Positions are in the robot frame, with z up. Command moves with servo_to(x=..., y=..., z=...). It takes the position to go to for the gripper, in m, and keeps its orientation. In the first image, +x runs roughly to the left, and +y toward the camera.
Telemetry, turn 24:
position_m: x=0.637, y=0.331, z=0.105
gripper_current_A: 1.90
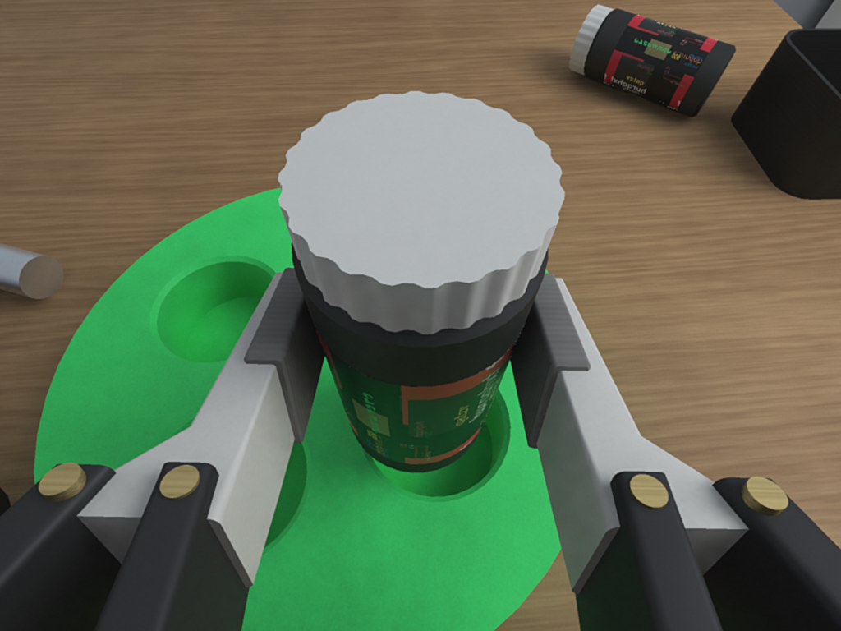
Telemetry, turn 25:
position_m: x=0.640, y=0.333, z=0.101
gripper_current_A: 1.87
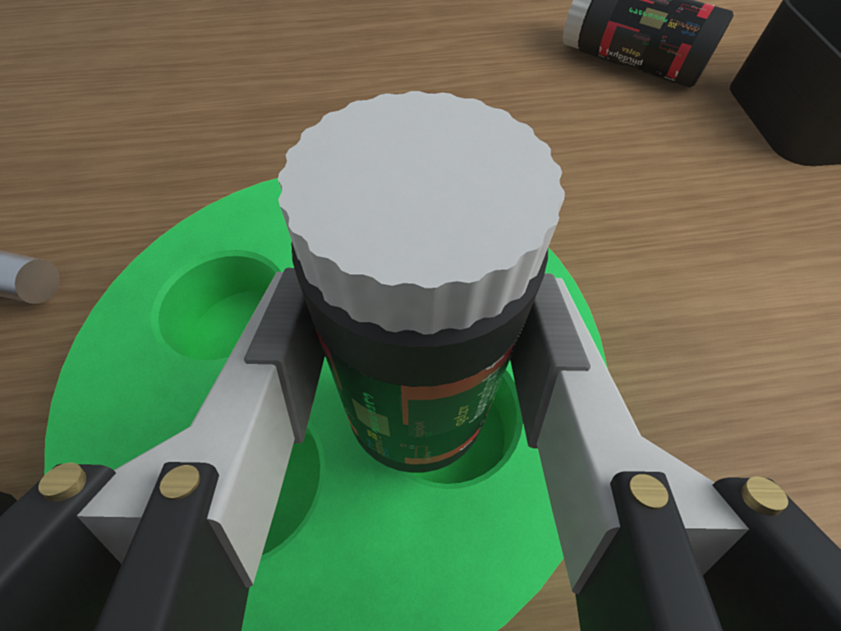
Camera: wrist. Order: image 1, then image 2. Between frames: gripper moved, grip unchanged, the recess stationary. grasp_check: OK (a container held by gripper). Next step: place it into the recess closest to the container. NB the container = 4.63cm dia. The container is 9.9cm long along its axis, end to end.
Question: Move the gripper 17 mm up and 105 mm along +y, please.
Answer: servo_to(x=0.640, y=0.438, z=0.118)
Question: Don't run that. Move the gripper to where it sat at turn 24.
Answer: servo_to(x=0.637, y=0.331, z=0.105)
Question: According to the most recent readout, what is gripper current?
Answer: 1.87 A
